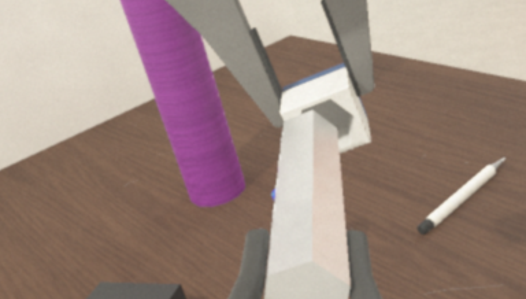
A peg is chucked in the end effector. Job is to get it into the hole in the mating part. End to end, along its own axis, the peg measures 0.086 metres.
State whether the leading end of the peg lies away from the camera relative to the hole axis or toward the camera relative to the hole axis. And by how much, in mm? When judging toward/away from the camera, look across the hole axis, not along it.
Toward, 0.4 mm
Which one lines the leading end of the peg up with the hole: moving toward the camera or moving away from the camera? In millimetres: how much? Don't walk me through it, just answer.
Away, 0.4 mm
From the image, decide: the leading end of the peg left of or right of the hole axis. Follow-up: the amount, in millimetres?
Left, 5.6 mm
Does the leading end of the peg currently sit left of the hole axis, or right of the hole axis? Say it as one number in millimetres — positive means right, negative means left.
-5.6
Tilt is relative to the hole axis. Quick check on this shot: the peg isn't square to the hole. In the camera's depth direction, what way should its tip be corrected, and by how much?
Toward the camera, 2.4°
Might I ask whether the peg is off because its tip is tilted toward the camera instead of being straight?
No
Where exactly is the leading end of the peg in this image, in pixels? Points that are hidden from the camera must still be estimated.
(308, 139)
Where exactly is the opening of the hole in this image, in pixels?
(326, 127)
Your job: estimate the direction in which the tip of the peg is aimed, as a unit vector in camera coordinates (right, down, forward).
[0.00, -0.47, 0.88]
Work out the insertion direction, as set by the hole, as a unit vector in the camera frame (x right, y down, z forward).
[0.01, -0.51, 0.86]
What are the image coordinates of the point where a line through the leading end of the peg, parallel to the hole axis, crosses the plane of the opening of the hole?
(308, 126)
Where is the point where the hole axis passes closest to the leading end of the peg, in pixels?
(326, 140)
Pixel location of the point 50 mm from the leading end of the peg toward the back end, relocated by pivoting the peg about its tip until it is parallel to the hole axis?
(306, 222)
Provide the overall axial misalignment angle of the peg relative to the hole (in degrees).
2.5 deg
